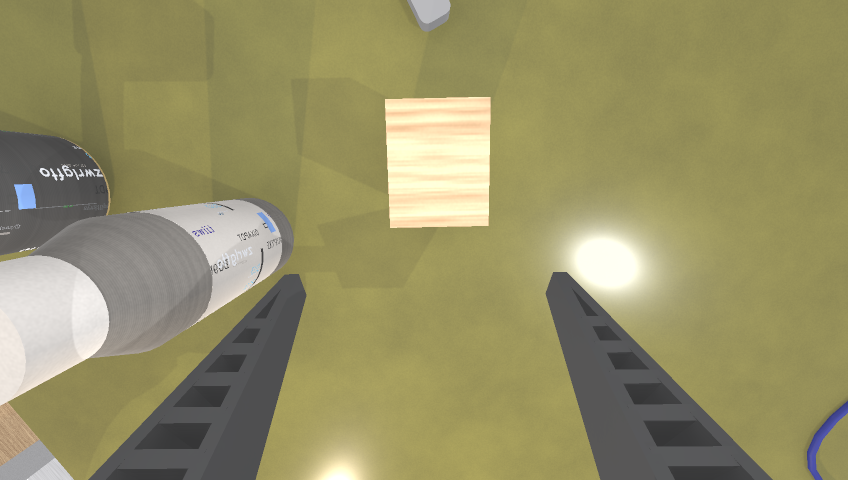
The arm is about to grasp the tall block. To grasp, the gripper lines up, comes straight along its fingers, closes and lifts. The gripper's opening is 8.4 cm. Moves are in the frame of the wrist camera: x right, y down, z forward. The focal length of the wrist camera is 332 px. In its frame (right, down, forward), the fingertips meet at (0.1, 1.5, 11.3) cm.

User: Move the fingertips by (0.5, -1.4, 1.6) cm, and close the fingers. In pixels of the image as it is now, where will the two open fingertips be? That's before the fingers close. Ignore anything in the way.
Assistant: (329, 243) and (546, 241)

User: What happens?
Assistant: The fingers miss it, and close on air.

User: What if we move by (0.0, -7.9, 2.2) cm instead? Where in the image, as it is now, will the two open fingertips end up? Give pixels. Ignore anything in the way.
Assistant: (322, 82) and (528, 80)

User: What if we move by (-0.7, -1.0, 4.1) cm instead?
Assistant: (320, 252) and (501, 250)

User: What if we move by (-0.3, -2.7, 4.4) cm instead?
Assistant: (330, 214) and (507, 213)

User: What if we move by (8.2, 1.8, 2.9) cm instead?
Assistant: (519, 318) and (716, 316)
